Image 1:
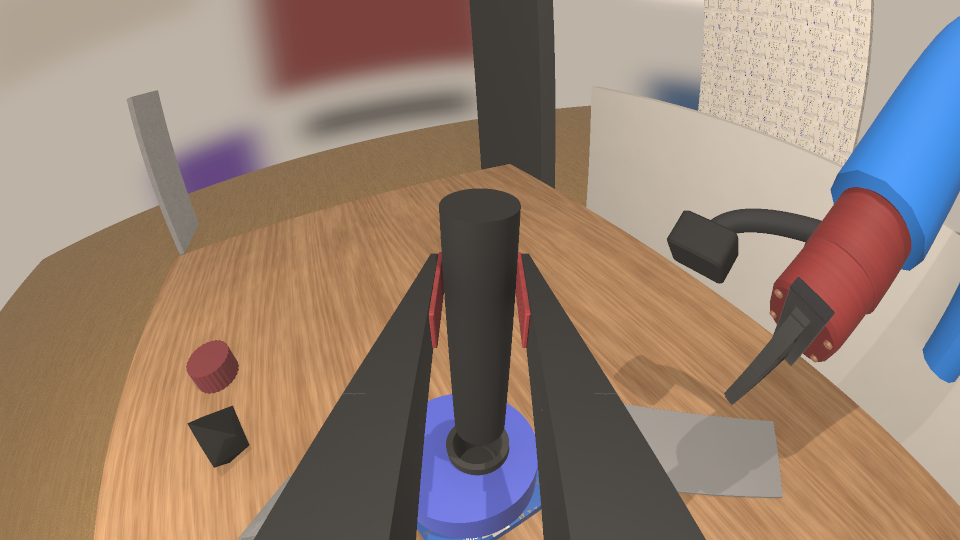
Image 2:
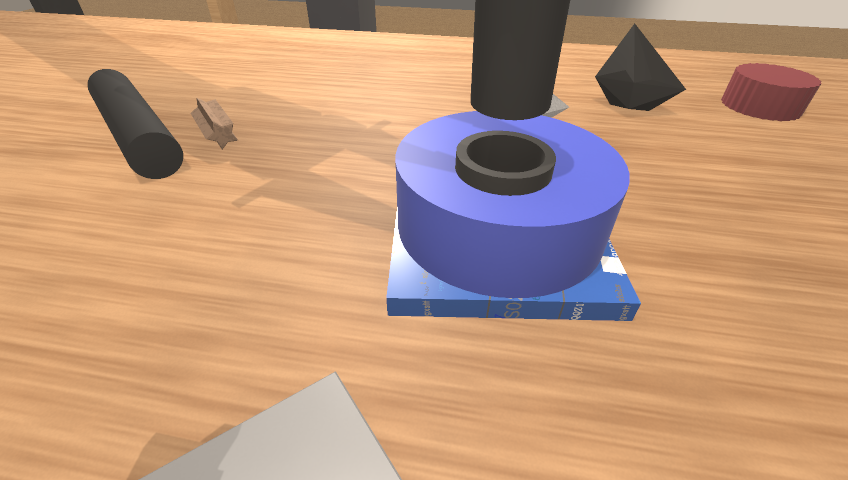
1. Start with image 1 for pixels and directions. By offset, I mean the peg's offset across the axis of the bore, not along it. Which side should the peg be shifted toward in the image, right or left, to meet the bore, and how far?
Left, 3 mm
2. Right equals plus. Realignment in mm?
-3 mm
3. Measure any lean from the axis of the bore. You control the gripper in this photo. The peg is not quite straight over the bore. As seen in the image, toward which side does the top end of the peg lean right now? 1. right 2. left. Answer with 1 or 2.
1
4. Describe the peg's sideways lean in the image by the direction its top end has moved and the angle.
Right, 3.7°
